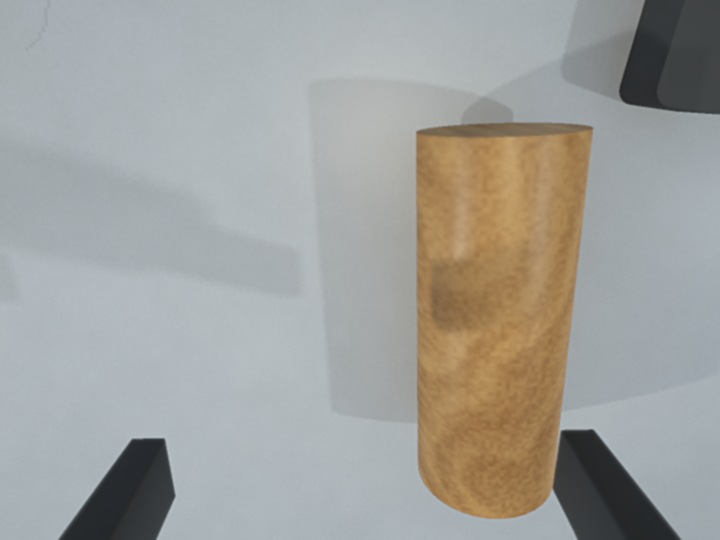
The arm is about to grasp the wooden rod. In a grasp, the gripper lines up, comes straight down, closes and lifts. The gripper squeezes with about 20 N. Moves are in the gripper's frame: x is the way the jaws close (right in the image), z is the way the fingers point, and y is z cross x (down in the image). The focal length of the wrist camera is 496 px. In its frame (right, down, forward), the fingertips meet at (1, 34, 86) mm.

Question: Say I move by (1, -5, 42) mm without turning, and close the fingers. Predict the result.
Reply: A finger hits the wooden rod on the way in.

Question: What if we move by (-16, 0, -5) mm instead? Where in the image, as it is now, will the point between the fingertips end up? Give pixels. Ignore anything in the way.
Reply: (268, 486)
